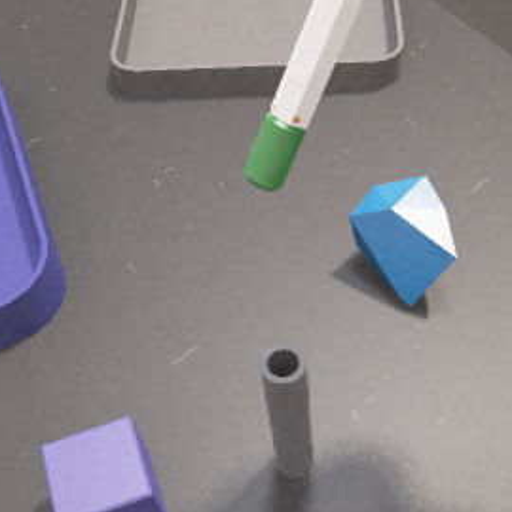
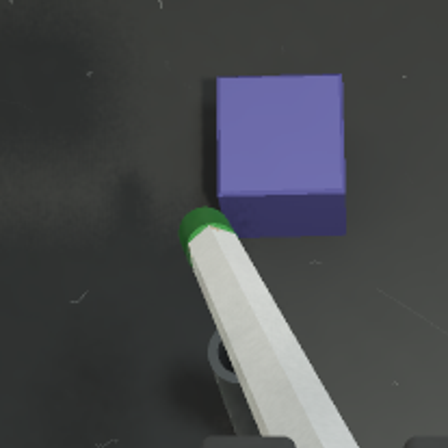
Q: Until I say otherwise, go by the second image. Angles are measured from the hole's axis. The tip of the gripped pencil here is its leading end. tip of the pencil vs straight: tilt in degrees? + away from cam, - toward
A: +35°
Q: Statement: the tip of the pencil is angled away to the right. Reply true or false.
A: false
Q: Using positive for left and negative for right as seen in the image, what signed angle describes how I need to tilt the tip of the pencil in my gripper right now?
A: -3°
